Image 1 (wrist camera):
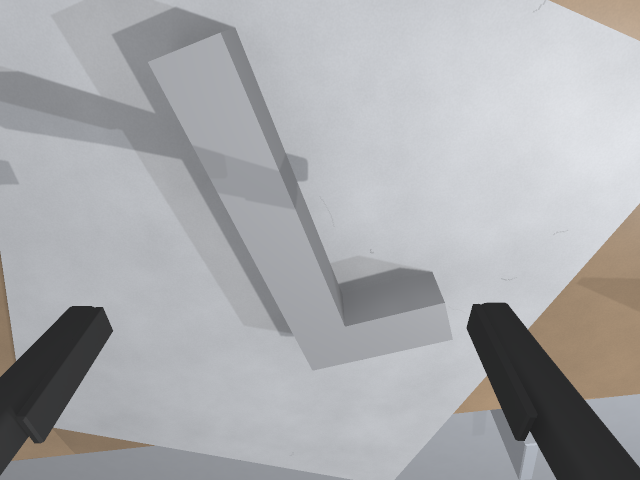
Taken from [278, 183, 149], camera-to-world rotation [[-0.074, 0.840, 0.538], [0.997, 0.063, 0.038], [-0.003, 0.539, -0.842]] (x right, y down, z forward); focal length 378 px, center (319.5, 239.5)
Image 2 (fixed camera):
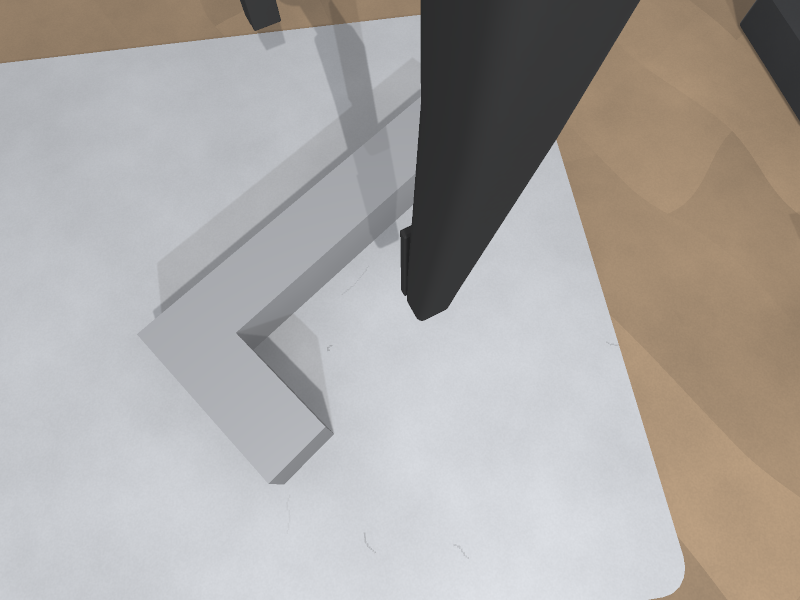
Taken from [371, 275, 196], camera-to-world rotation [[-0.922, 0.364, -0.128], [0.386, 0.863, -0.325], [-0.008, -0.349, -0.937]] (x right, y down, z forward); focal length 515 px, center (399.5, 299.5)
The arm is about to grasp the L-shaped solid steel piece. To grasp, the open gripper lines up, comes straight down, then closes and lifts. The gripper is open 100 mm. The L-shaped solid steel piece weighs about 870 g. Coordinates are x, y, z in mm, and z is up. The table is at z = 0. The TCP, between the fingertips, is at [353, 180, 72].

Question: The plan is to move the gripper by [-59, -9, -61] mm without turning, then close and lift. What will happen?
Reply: It swings in the fingers, since they grip too far from its center of mass.

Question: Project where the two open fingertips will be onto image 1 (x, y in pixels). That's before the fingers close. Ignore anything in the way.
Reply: [129, 54] and [432, 50]
